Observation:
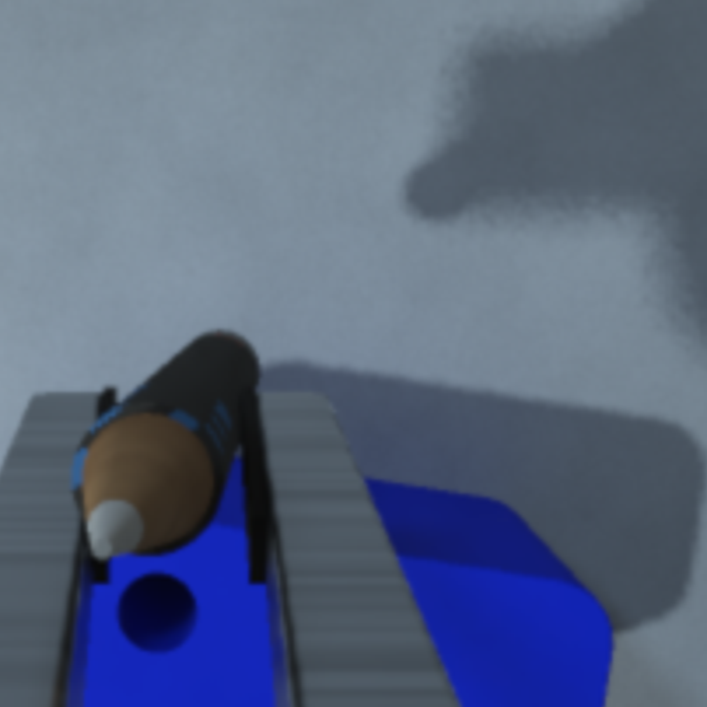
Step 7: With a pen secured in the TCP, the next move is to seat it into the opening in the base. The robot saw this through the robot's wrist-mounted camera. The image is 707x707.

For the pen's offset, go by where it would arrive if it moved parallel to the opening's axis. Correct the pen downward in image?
Yes

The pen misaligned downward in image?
No

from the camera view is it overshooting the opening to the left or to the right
to the right

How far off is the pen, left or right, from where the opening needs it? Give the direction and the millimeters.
7.6 mm right

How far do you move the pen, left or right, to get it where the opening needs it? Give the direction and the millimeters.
7.6 mm left

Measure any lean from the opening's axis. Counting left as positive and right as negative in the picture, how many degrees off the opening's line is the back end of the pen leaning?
3°

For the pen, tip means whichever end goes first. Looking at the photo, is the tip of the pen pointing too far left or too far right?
It's pointing too far right.

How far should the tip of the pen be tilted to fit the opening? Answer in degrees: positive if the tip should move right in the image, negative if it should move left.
-3°

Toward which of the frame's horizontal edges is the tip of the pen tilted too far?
Toward the bottom edge

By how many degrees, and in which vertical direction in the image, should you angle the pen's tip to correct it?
2° up
